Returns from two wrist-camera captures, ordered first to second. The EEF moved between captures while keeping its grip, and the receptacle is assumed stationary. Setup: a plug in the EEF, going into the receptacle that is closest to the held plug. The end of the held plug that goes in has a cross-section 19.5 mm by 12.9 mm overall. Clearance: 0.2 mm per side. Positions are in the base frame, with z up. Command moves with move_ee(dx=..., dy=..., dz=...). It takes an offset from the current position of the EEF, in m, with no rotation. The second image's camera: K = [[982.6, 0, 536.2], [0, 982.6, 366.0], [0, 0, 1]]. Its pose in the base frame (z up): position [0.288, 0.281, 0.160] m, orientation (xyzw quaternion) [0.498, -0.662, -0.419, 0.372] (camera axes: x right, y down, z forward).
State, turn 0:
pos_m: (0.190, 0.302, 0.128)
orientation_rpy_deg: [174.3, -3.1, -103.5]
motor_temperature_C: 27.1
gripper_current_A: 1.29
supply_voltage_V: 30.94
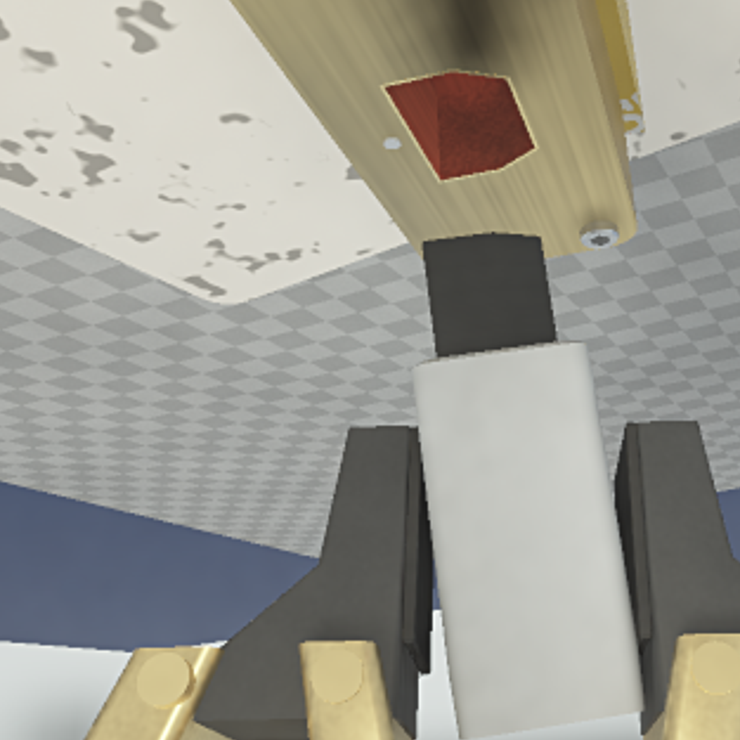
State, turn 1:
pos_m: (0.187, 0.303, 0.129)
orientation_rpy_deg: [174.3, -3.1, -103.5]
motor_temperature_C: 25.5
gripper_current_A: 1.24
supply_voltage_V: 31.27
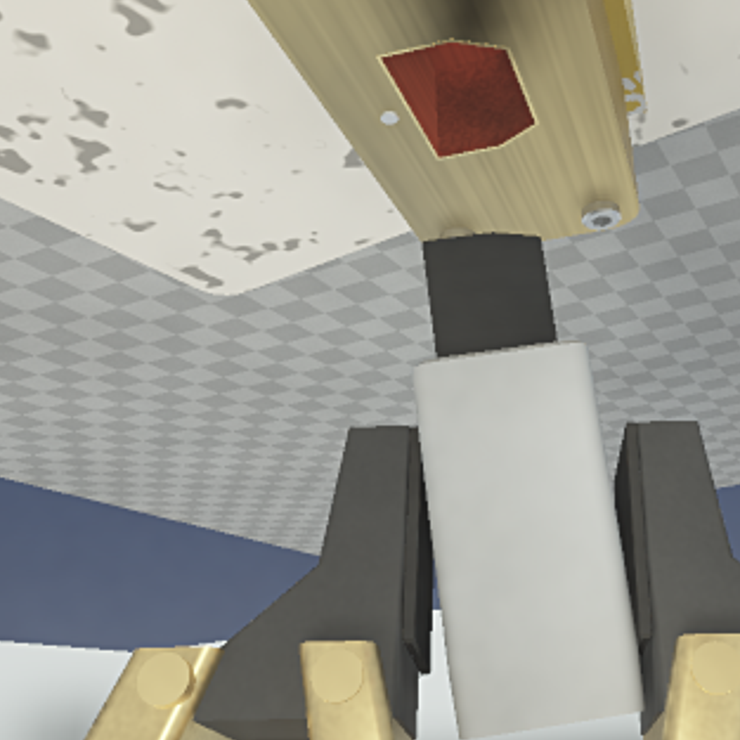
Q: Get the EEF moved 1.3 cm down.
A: move_ee(dx=0.000, dy=0.000, dz=-0.013)
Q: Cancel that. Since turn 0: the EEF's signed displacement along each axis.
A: (-0.003, 0.001, 0.001)
